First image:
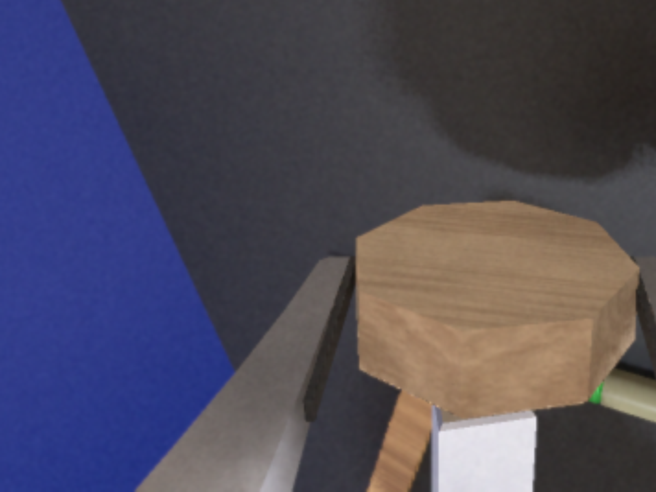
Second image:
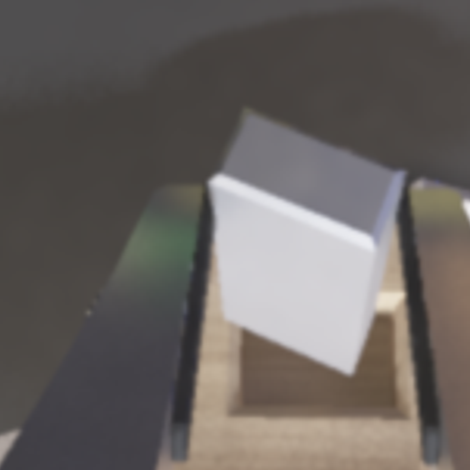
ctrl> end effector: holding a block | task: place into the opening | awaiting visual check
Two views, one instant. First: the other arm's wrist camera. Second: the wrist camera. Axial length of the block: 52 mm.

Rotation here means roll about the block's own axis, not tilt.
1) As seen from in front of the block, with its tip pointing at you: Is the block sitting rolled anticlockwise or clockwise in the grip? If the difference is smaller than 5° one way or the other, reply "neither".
anticlockwise
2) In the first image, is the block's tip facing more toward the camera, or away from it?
toward
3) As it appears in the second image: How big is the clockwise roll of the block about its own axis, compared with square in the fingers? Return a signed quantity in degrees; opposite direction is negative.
22
